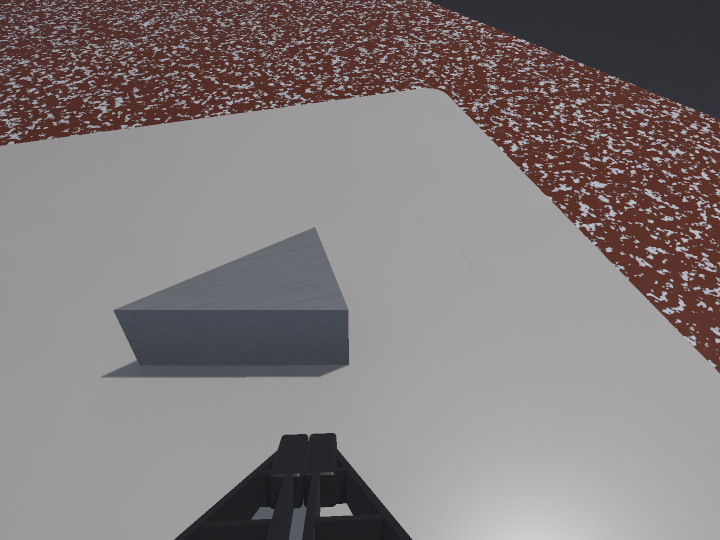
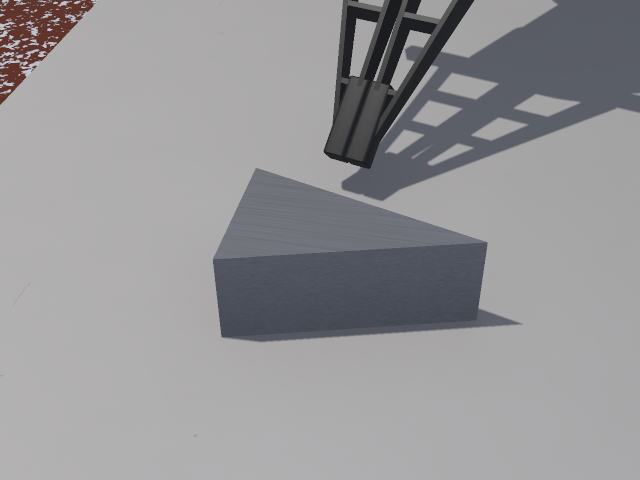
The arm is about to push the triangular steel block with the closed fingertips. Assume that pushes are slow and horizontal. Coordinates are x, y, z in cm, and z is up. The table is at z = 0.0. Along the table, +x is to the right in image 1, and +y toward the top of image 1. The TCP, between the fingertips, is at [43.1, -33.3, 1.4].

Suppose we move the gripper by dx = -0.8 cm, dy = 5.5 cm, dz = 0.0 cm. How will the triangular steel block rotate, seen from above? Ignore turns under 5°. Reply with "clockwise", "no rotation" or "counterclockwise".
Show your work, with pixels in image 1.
The push goes from [309, 447] to [297, 311].
In image 1, it goes mostly up.
The center of mass is at [267, 308].
The push's line passes right of the center of mass.
Pushing up, right of the center of mass, turns it counterclockwise.
Answer: counterclockwise
